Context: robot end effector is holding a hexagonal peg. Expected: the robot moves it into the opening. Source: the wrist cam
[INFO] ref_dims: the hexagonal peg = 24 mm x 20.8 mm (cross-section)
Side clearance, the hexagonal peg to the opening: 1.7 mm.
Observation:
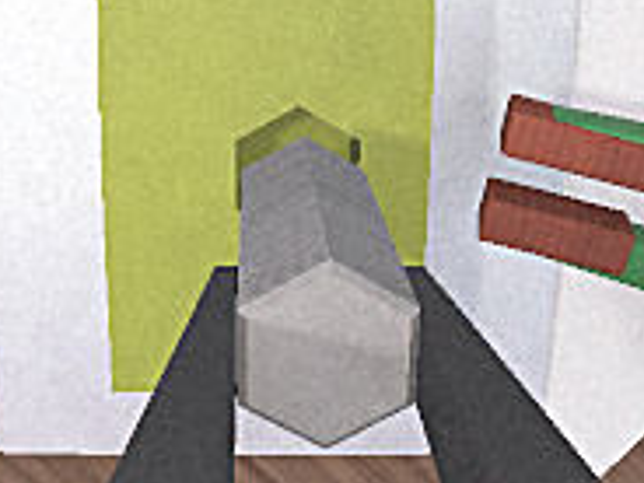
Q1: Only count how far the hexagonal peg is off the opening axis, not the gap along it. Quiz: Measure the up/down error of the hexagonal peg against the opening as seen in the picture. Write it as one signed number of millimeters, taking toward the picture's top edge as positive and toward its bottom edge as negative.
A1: +1.4 mm
